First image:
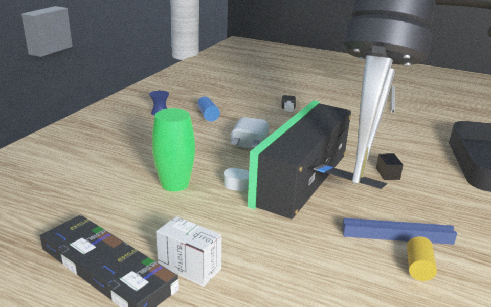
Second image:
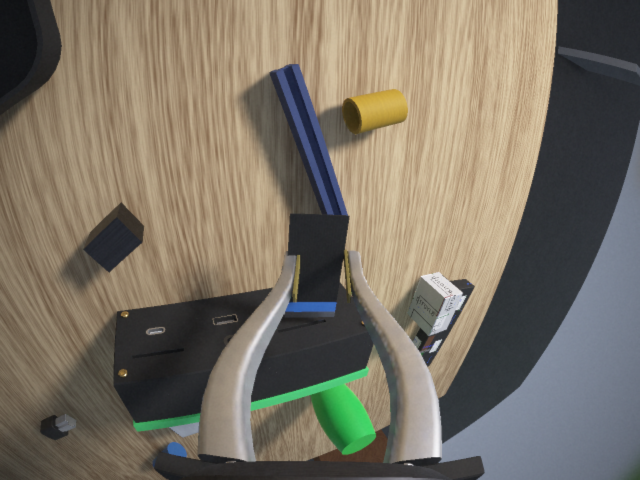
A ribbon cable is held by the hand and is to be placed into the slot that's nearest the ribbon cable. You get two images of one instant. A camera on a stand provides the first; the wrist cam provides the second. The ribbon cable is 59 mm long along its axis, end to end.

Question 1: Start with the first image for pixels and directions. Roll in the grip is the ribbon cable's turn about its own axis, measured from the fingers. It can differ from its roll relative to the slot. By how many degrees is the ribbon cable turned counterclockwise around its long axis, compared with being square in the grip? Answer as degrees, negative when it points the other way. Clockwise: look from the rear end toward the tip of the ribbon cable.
+8

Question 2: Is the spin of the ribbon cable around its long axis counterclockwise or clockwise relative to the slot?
clockwise

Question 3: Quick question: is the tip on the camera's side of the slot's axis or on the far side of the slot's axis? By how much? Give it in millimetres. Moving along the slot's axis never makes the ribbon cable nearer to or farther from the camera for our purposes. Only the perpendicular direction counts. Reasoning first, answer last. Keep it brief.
The first image: tip at [318, 166], slot at [313, 163]
The second image: tip at [309, 316], slot at [302, 325]
Let g be the gap along the axis, d the offset away from the first image's camera, and s the offset downward in the first image
s ≈ 1.8 mm
In the first image it looks 4.6 mm out along the axis: 0.96 g + 0.28 d = 4.6
In the second image it looks 3.3 mm across the axis (right is positive): -1.0 d + 0.06 s = 3.3
Solving: g = 5.7 mm, d = -3.2 mm
Answer: camera's side, 3.2 mm

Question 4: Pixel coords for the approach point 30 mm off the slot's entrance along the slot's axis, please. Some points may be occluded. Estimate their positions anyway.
[345, 172]

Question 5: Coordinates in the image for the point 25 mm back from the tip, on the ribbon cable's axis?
[345, 174]

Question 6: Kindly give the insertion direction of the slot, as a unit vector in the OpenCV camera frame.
[-0.88, -0.25, 0.41]

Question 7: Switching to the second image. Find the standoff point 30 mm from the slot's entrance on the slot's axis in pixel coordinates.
[306, 281]

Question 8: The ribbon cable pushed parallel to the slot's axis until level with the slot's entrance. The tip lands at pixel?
[308, 324]

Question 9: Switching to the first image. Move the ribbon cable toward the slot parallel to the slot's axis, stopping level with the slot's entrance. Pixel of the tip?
[312, 165]
